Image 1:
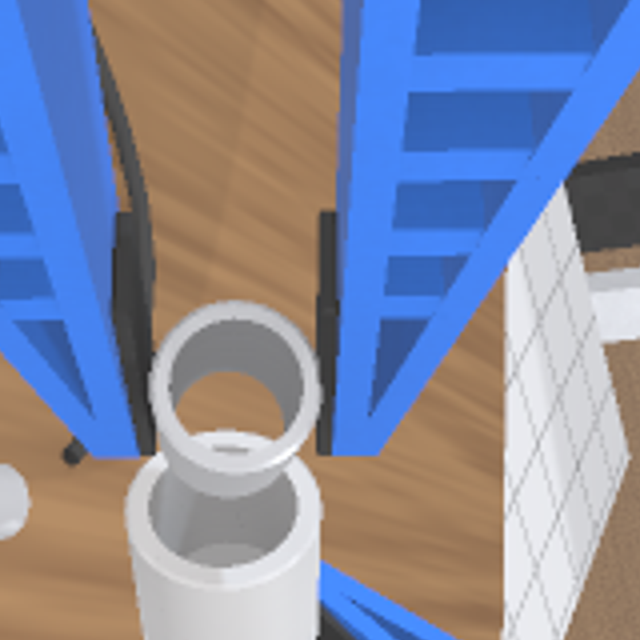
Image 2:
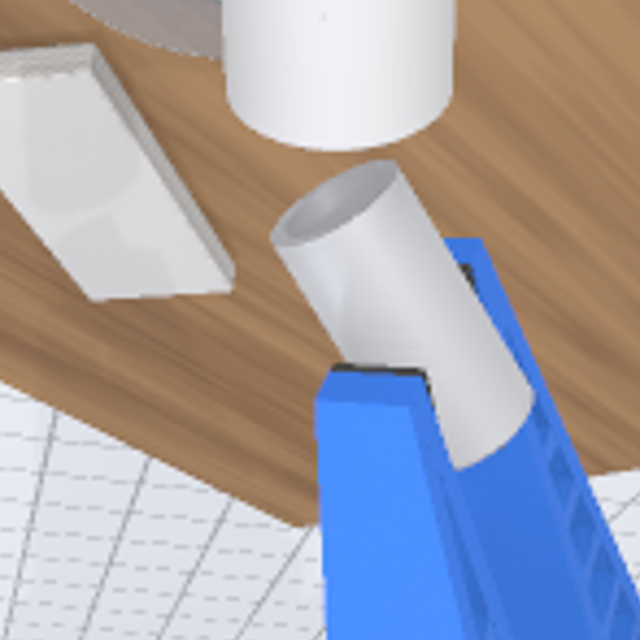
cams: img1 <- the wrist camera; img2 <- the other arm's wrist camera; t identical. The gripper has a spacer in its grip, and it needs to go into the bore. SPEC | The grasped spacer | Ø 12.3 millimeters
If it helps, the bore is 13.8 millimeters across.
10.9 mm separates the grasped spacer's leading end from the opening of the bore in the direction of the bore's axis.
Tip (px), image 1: [228, 426]
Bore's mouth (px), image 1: [223, 505]
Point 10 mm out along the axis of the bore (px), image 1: [219, 437]
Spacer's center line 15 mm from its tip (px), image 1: [233, 403]
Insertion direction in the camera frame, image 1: [0.00, 0.52, 0.85]
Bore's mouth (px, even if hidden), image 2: [340, 88]
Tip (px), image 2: [334, 202]
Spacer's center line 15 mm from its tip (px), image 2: [421, 344]
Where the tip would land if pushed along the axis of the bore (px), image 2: [331, 93]
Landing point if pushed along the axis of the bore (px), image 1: [232, 501]
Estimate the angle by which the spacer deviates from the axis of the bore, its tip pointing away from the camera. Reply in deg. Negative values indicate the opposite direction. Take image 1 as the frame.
+32
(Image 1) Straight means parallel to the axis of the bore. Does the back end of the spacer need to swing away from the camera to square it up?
Yes
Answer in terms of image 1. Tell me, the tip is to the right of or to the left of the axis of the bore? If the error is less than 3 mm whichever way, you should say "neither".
neither
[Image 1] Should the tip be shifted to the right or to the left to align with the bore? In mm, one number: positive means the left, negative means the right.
+0.9
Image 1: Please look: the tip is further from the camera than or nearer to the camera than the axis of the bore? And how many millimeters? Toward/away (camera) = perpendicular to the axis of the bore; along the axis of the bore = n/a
0.4 mm further
